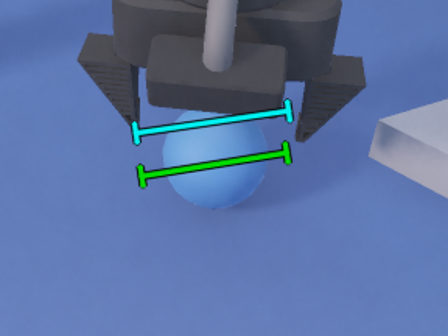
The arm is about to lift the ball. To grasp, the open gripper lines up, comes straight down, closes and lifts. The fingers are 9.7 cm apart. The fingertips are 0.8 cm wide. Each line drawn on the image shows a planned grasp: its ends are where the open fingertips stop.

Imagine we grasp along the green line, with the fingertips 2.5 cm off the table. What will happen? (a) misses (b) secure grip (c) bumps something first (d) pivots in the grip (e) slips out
b
